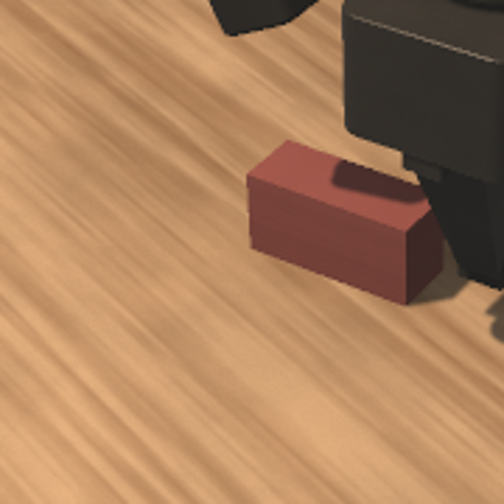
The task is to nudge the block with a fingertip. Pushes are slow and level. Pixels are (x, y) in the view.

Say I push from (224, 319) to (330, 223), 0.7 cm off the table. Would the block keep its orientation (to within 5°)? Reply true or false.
false
